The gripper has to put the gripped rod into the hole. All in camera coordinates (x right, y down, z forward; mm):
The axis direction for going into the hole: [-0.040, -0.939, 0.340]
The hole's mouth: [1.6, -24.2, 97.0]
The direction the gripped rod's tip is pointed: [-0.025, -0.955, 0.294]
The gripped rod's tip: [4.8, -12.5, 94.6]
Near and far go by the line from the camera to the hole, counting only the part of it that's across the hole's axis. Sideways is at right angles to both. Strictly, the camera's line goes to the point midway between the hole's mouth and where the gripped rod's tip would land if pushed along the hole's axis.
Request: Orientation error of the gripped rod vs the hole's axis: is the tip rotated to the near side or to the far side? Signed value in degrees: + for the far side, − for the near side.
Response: -3
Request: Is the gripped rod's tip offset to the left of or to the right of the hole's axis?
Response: right
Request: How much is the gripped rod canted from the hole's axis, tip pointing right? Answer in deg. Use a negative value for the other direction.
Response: 1
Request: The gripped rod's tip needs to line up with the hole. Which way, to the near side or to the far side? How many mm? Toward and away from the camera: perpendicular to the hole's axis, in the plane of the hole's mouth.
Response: near side, 1.9 mm
